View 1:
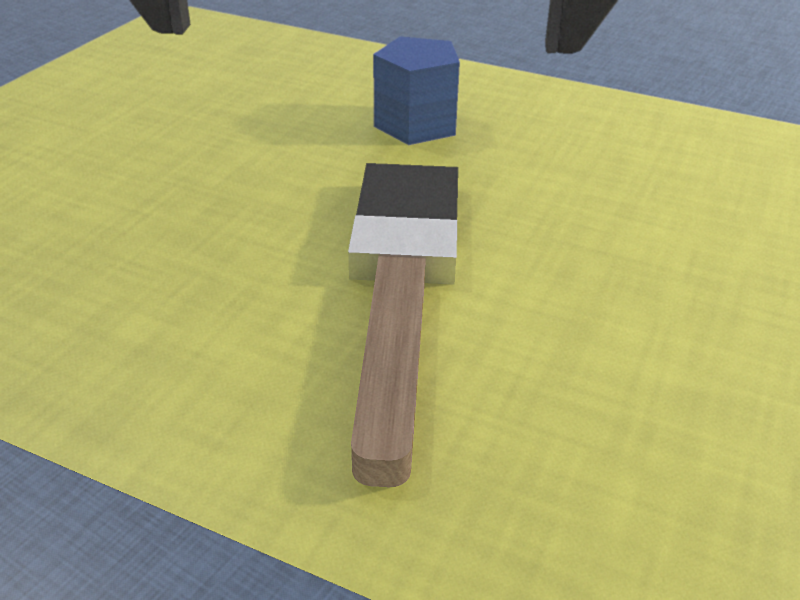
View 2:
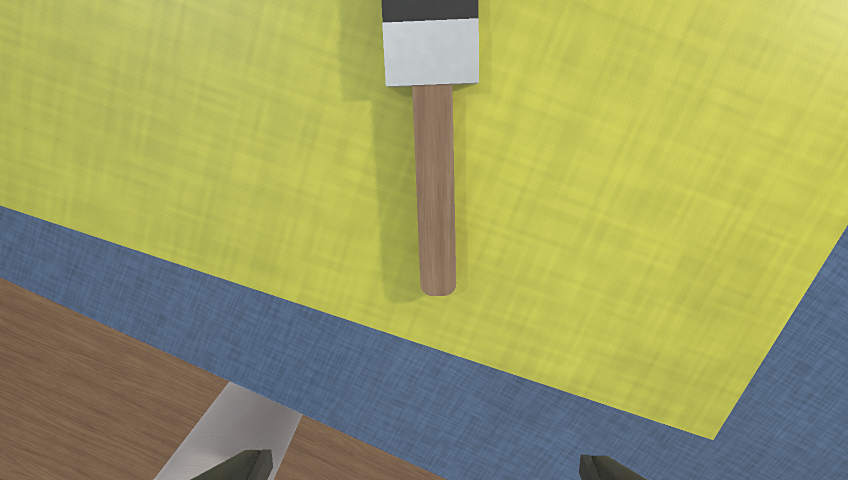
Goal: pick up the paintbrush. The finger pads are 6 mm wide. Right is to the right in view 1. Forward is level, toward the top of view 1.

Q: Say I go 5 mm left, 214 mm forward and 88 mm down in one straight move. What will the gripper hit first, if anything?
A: Nothing
